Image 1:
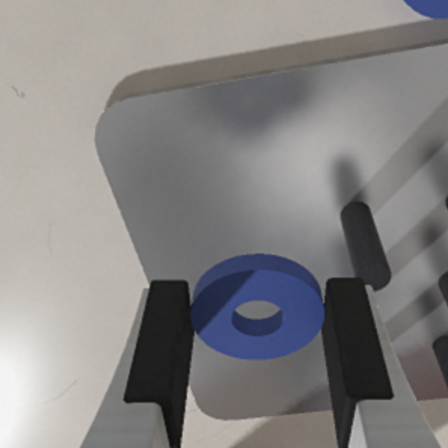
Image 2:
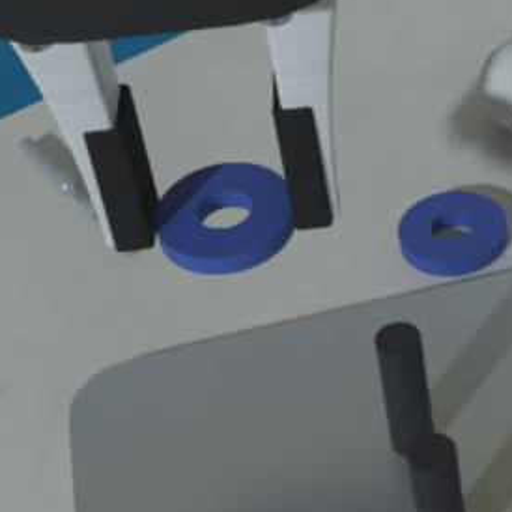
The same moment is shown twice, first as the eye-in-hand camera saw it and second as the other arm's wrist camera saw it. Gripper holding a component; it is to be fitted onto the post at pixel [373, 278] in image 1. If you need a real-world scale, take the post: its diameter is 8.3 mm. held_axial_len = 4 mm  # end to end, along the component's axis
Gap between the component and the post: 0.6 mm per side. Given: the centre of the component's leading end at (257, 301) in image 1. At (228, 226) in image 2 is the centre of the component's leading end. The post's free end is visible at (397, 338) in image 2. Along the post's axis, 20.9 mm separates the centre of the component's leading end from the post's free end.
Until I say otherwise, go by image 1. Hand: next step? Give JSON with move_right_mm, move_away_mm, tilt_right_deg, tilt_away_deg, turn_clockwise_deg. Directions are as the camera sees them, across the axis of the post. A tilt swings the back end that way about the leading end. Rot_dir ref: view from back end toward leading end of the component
{"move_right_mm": 24.1, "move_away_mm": 16.6, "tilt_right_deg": 0, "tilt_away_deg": -4, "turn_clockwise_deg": 0}
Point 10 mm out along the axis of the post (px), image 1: (381, 307)
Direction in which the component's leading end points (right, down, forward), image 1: [-0.02, -0.72, 0.70]
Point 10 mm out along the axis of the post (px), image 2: (391, 297)
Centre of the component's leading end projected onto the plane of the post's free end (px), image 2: (247, 312)
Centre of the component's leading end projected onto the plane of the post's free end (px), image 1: (256, 237)
